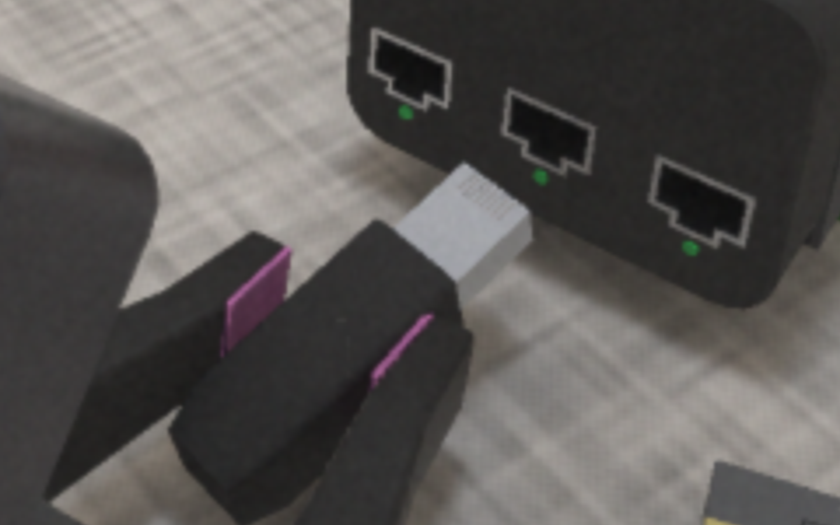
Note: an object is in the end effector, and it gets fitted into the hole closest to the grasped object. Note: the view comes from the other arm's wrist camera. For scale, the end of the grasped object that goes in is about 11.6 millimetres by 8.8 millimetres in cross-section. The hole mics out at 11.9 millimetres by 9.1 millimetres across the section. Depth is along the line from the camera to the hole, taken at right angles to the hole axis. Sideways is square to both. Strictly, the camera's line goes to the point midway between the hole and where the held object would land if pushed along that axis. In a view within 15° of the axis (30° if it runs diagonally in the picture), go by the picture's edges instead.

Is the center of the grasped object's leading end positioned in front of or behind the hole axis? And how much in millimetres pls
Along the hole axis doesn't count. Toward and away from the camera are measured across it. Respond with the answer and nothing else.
Behind, 2.7 mm

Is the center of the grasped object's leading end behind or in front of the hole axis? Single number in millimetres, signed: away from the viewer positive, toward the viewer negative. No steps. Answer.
2.7

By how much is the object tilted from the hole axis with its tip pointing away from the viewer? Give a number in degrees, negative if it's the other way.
-20

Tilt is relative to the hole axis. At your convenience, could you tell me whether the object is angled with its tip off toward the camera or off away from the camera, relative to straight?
Toward

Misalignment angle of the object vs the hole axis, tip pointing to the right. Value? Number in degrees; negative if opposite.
5

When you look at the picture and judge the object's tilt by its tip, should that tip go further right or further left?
The tip should go further left.
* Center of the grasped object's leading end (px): [499, 200]
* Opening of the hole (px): [548, 130]
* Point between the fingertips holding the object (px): [352, 317]
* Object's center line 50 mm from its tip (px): [221, 462]
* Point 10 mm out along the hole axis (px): [513, 171]
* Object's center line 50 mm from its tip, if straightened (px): [282, 451]
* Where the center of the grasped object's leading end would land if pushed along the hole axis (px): [545, 146]
